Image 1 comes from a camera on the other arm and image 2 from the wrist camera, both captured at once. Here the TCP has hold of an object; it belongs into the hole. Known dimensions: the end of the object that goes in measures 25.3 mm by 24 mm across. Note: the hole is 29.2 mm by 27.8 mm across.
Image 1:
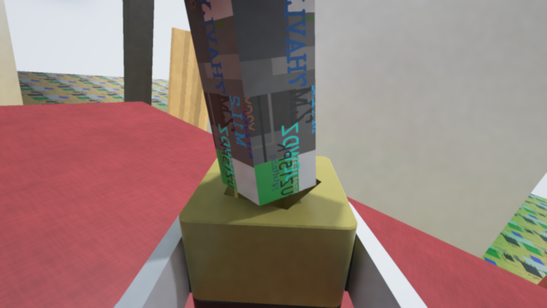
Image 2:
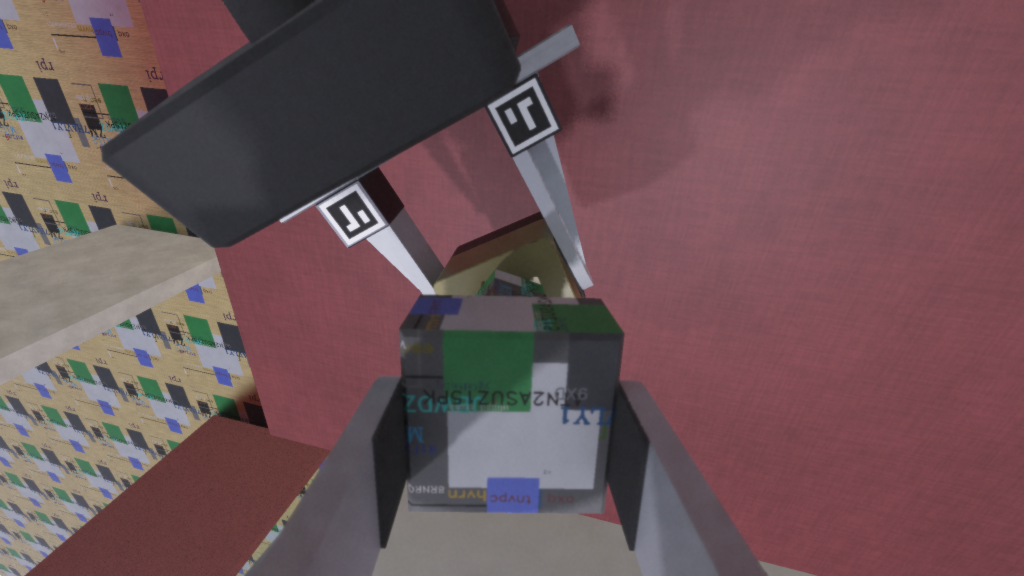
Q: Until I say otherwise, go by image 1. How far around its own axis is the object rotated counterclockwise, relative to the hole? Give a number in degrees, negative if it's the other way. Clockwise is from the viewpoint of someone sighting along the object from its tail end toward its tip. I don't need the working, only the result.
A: -26
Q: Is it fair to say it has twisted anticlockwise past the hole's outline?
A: No
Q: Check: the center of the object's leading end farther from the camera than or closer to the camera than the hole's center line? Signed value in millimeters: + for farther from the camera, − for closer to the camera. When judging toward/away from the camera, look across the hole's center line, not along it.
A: -4.4
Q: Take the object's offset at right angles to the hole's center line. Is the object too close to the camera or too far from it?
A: Too close
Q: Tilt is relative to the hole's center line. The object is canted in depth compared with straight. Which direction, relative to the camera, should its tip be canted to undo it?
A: Toward the camera
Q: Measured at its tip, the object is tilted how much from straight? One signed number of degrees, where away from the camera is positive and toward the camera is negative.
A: +3°
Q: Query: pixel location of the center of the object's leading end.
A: [270, 178]
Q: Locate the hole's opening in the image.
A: [271, 179]
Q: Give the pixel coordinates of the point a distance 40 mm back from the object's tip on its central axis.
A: [253, 13]
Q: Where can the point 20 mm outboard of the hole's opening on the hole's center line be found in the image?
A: [272, 115]
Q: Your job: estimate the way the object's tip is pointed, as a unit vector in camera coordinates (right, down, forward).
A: [0.08, 0.90, 0.43]
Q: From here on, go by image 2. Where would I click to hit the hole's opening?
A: [513, 314]
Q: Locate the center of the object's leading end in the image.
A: [507, 306]
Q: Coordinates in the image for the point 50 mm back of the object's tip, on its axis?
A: [508, 385]
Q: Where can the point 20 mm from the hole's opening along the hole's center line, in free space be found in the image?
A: [509, 343]
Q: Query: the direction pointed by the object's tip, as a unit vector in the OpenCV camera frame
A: [-0.02, -0.29, 0.96]
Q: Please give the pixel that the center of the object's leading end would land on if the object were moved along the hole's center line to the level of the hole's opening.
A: [508, 302]
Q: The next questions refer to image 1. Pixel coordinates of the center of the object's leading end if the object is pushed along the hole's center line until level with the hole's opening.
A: [270, 187]
